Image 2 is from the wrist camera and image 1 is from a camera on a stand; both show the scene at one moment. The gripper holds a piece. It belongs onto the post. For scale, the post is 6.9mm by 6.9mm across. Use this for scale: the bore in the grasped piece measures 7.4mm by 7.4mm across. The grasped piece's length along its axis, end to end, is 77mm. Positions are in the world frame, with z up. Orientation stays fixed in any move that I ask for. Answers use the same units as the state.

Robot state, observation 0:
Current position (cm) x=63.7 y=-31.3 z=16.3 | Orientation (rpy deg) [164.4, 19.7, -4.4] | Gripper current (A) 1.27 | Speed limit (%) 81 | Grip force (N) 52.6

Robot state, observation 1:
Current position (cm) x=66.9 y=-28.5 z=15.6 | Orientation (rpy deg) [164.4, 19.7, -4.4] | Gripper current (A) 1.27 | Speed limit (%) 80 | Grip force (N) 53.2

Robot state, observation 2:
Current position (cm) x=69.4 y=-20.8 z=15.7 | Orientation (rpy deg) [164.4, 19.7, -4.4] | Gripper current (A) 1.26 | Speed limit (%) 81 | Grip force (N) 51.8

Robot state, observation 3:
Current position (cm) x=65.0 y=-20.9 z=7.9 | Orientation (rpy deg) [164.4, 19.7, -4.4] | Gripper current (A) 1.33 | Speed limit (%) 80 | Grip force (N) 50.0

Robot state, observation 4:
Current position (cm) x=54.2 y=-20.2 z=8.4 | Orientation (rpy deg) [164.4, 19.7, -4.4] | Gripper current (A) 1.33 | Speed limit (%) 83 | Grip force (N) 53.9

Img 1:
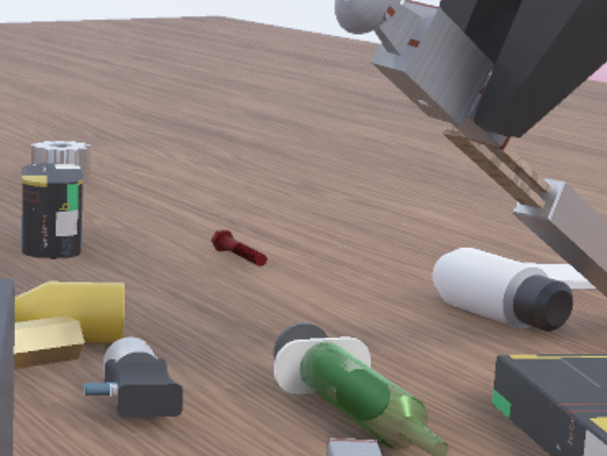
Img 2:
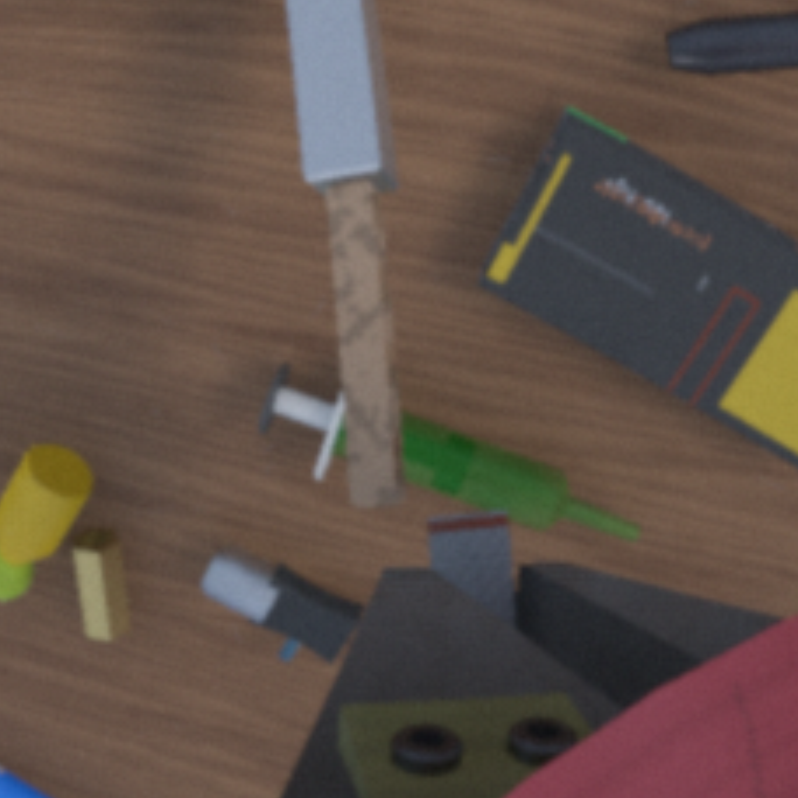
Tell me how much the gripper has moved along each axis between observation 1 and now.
x=-12.7 y=8.3 z=-7.2
